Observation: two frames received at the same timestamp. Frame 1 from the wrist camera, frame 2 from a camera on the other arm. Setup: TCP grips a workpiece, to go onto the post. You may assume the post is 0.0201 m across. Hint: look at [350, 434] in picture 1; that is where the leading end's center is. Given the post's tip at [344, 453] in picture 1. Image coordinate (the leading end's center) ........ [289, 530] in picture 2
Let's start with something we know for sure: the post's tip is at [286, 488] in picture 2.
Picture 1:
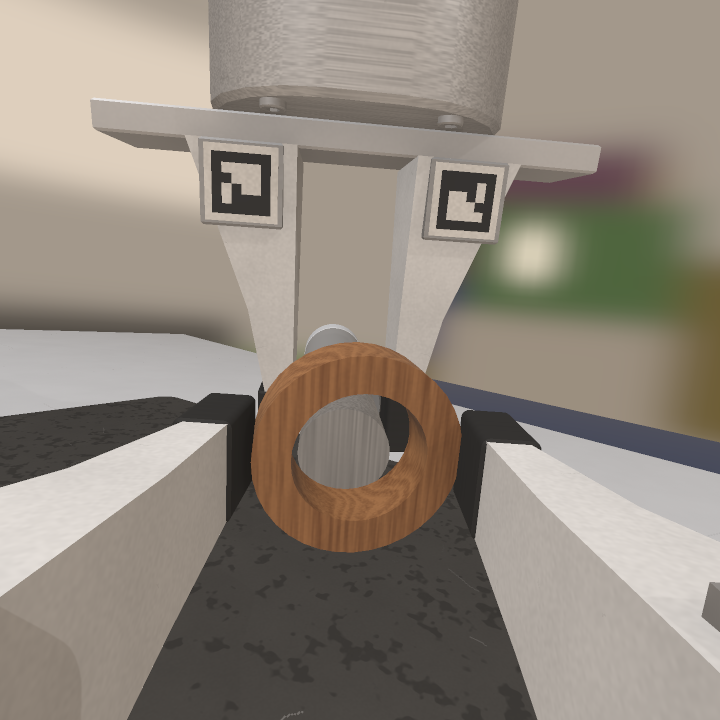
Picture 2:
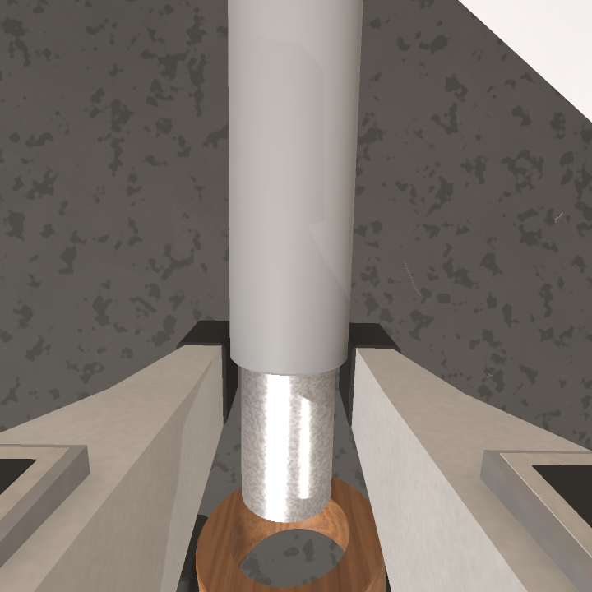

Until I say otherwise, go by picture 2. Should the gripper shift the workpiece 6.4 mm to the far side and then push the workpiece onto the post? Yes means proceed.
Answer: No. Swing the workpiece's rear end 6° left, pivoting on its leading end. Then make that move, and push it straight on.
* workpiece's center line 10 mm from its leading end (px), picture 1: [359, 456]
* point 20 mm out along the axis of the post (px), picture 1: [349, 501]
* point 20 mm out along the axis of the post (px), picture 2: [284, 566]
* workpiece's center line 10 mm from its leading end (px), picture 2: [293, 570]
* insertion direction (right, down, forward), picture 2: [0.02, -0.99, -0.15]
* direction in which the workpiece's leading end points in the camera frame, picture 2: [-0.08, -0.98, -0.18]
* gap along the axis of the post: 4.8 mm
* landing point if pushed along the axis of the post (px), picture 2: [289, 509]
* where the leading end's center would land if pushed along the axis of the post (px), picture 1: [349, 425]
